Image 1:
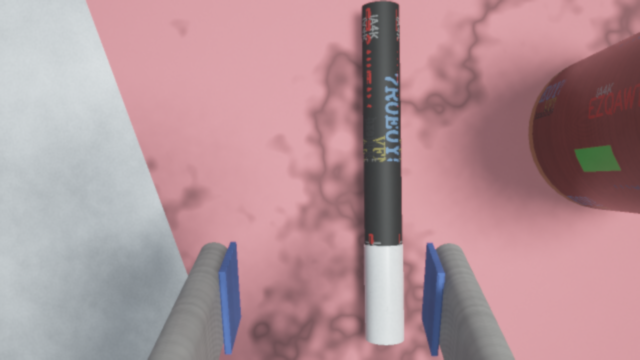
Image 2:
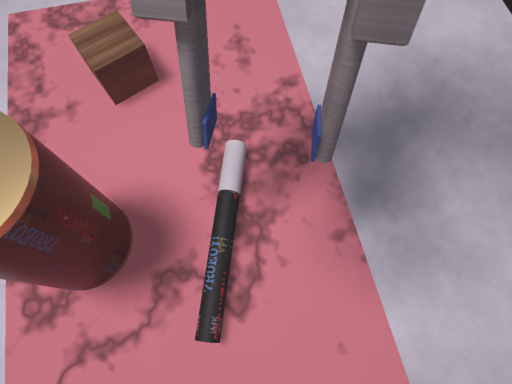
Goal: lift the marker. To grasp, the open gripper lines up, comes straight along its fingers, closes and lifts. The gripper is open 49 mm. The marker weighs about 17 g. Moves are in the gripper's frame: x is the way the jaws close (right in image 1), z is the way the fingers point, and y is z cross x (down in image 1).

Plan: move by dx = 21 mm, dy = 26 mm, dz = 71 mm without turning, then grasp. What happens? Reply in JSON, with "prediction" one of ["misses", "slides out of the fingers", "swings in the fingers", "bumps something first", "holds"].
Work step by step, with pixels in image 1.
Open fingertips: [323, 246] and [444, 247]
Their height above the table: 18 mm
Way in: clear.
The fingers overlap it by 2 mm from their tips.
They meet a corner or a slope.
That's too steep for friction to hold.
Answer: {"prediction": "slides out of the fingers"}

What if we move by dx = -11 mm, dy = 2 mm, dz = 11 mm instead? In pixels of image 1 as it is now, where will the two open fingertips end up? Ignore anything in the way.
[208, 264] and [378, 264]

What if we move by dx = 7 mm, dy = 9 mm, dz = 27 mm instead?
[275, 261] and [430, 262]

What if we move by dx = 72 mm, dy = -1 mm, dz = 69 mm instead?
[455, 185] and [585, 185]
